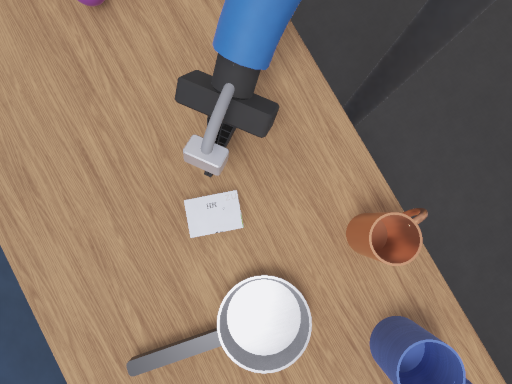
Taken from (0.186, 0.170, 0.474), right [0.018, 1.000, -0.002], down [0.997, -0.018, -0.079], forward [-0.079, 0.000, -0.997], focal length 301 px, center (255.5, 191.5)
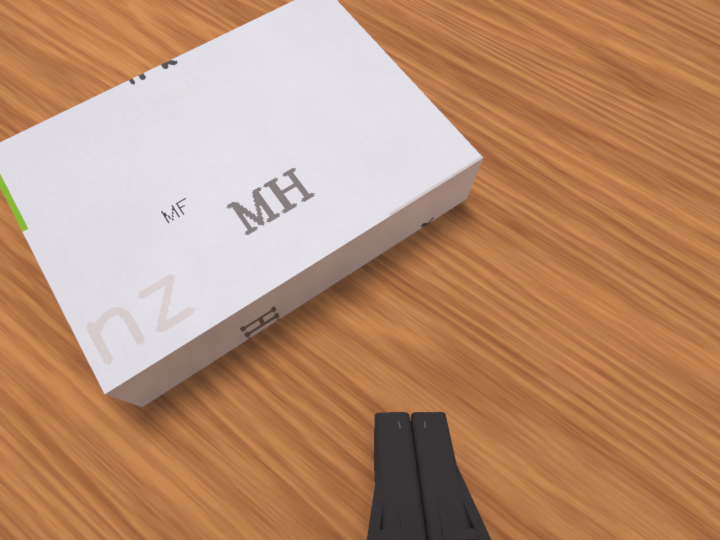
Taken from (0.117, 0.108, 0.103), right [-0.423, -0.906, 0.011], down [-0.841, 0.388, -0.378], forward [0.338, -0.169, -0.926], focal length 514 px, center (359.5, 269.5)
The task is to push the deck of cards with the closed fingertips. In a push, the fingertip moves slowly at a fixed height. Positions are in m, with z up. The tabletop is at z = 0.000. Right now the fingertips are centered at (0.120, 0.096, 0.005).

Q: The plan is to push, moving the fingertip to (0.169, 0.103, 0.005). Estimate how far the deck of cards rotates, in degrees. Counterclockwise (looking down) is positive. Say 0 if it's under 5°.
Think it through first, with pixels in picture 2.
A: The push goes from (408, 435) to (275, 227).
In picture 2, it goes mostly up.
The center of mass is at (241, 176). Projected to the push's height, it's at (244, 184).
The push's line passes through the center of mass.
Pushing up, through the center of mass, slides it with almost no turn.
Answer: 0
